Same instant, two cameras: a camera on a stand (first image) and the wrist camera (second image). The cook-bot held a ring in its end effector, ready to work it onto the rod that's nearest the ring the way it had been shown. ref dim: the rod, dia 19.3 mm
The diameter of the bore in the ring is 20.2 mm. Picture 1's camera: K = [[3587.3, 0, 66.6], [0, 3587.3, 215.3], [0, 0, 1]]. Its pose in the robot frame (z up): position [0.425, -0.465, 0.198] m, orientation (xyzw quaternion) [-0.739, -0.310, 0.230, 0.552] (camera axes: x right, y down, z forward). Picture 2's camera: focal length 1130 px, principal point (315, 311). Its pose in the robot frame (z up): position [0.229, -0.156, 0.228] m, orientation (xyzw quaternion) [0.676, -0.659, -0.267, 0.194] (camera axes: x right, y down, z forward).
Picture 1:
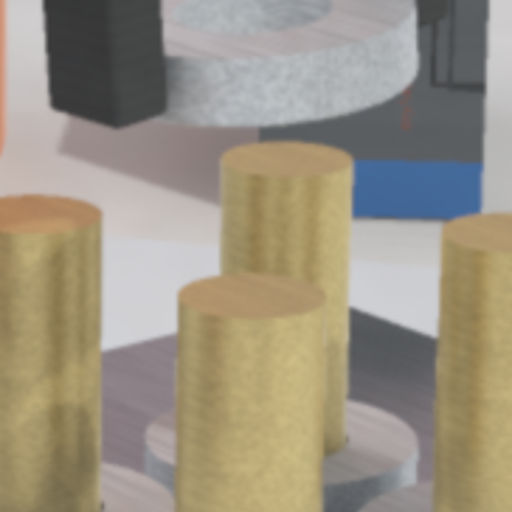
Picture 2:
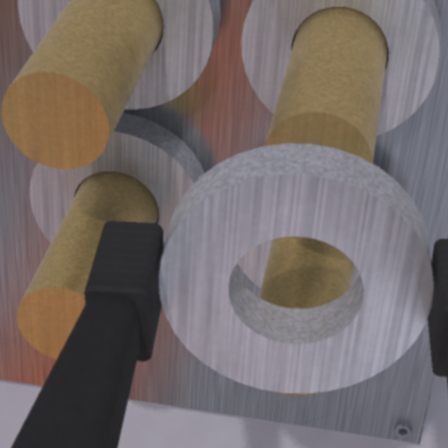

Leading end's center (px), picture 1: (255, 76)
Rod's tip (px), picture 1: (252, 295)
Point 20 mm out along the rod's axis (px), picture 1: (254, 146)
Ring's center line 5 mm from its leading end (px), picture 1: (254, 38)
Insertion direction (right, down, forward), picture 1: [0.00, 0.96, 0.28]
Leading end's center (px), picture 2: (297, 257)
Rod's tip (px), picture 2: (317, 161)
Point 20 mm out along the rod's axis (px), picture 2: (304, 224)
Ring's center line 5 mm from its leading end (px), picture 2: (296, 276)
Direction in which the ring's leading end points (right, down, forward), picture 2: [0.02, -0.62, 0.78]
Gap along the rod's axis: 29.3 mm
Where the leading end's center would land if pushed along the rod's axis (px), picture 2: (317, 161)
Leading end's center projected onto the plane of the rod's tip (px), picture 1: (251, 295)
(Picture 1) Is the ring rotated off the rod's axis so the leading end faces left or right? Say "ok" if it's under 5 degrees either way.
ok
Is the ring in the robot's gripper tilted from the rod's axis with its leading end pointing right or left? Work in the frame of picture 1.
Right
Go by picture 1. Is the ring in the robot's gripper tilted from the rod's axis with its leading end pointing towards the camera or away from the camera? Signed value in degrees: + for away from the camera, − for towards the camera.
4
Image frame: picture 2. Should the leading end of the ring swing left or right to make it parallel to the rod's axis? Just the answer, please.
Right
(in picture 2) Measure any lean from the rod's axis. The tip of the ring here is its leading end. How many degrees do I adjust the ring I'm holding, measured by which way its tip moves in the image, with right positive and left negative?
5°
